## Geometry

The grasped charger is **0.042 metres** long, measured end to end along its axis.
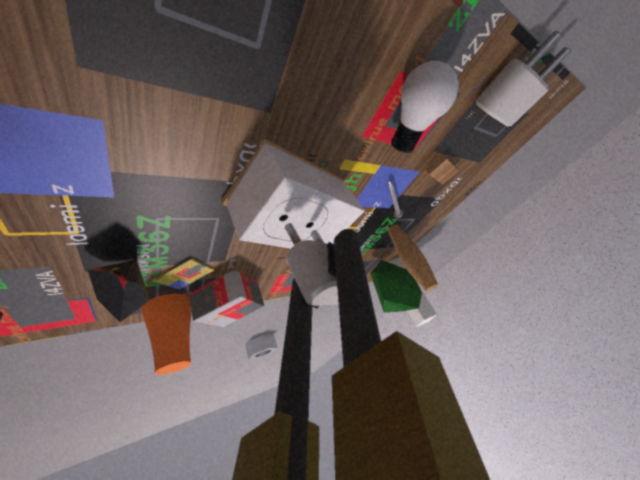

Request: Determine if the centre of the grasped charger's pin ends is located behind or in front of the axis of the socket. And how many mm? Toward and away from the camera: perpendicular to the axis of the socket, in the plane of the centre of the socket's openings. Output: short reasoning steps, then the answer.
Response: Tip at (301, 229), socket at (297, 221)
Gap along the axis ≈ 4.9 mm
Pushed straight in, it lands at (298, 222)
Its miss has a component of 1.1 px away from the viewer
Scale that way ≈ 1.15 px/mm
Offset = 1.1 / 1.15 = 1.0 mm
Answer: Behind, 1.0 mm
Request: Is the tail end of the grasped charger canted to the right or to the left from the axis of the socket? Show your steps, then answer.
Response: Tip at (301, 229)
30 mm back along its center line: (327, 273)
If it were straight, that would be at (325, 274)
The difference has a component of 2.3 px to the right
At about 2.14 px/mm, that's 2.3 / 2.14 = 1.1 mm
Its tail end leans asin(1.1 / 30) = 2° that way, so its tip points to the left
Answer: Right
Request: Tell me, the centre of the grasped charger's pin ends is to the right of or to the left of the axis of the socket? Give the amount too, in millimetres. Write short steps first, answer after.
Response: Tip at (301, 229), socket at (297, 221)
Gap along the axis ≈ 4.9 mm
Pushed straight in, it lands at (298, 222)
Its miss has a component of 0.2 px to the right
Scale that way ≈ 1.87 px/mm
Offset = 0.2 / 1.87 = 0.1 mm
Answer: Right, 0.1 mm
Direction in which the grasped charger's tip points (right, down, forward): [-0.45, -0.72, 0.53]
